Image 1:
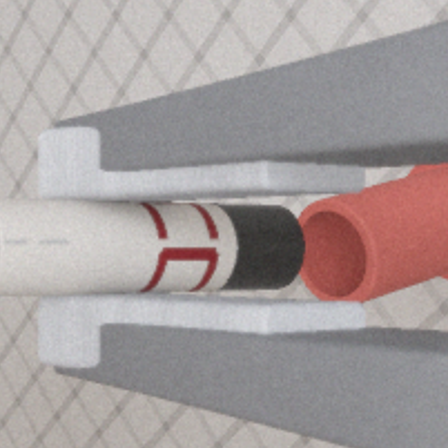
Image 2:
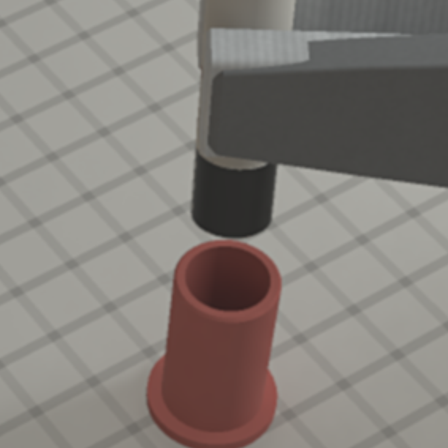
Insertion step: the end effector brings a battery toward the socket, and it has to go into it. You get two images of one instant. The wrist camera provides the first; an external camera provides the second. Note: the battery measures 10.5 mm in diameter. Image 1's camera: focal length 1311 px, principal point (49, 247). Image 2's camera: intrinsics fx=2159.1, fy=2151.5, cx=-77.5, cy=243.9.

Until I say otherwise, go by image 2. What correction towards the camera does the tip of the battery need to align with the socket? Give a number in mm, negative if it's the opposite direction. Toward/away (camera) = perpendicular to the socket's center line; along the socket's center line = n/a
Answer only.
3
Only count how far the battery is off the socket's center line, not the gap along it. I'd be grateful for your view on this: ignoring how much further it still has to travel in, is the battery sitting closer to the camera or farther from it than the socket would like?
farther
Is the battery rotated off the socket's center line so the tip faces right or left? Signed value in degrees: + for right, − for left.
2.1
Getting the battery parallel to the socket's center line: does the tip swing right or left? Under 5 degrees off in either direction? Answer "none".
none
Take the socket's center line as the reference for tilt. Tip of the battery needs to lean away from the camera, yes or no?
Yes
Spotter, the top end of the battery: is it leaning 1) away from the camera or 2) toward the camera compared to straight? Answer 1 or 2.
1
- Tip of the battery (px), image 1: (276, 247)
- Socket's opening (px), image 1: (331, 254)
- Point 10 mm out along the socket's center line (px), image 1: (277, 270)
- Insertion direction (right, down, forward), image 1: [0.80, -0.20, 0.57]
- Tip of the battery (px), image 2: (231, 216)
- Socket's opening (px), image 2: (227, 278)
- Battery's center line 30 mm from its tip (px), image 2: (249, 18)
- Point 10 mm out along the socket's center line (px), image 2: (234, 228)
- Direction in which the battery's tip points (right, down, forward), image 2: [0.02, 0.79, 0.61]
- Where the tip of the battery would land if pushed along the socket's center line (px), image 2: (224, 262)
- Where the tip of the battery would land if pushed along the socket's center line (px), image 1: (326, 232)
